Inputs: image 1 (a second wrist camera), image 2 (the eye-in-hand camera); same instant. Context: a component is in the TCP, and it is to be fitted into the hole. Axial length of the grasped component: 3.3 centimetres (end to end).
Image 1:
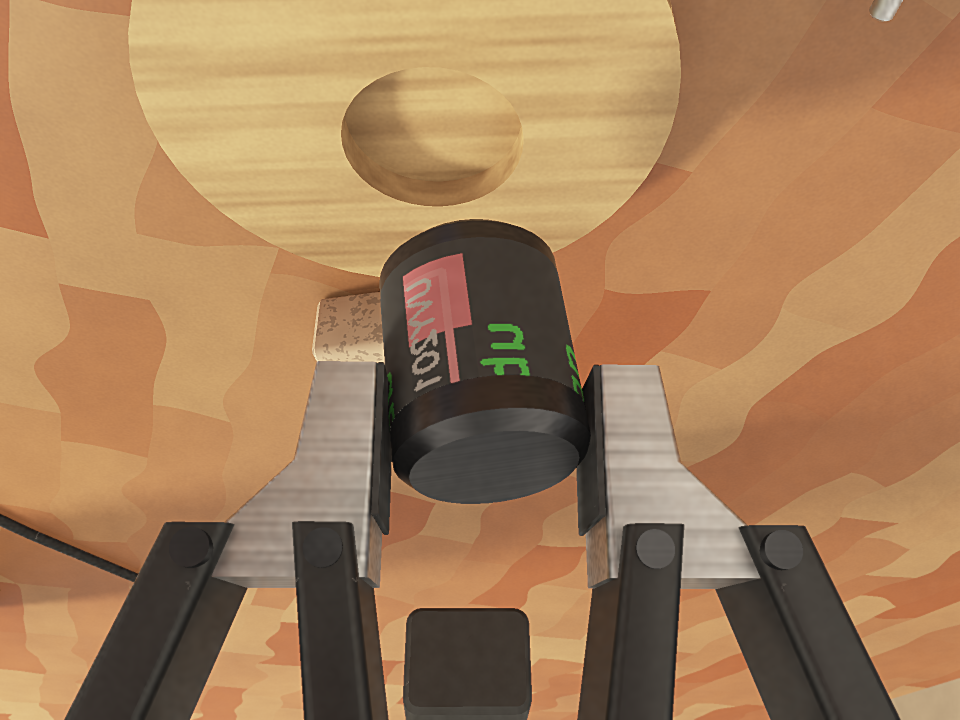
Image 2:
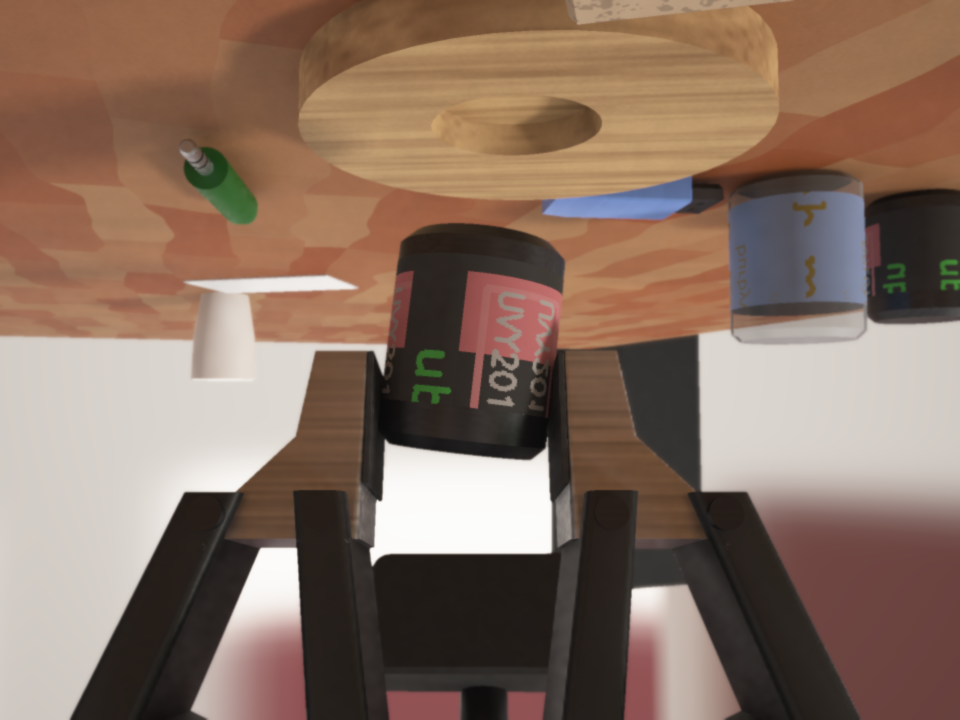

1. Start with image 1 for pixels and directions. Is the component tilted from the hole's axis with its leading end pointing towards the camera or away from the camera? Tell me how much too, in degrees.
Towards, 1.9°
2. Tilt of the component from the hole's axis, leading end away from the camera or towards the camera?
Towards
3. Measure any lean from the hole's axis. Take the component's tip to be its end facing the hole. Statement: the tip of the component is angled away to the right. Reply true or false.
false
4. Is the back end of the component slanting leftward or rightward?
It slants rightward.
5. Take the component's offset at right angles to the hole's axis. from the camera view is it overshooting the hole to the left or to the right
to the right
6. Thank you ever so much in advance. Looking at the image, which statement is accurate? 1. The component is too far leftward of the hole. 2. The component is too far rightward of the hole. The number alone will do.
2
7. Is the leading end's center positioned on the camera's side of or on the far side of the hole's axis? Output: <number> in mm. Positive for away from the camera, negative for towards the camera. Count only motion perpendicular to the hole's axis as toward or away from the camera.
5.5
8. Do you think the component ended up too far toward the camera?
No
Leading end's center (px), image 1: (466,268)
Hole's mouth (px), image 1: (432,142)
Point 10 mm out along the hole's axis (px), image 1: (431,189)
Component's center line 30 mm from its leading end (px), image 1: (491,449)
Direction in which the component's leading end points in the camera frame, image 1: [-0.12, -0.85, 0.51]
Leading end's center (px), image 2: (483,243)
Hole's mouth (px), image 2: (516,128)
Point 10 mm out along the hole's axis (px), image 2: (516,187)
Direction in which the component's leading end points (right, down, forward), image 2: [0.11, -0.99, 0.10]
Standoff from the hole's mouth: 20.6 mm
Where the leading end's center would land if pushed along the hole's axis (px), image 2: (483,115)
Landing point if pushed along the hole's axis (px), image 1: (467,169)
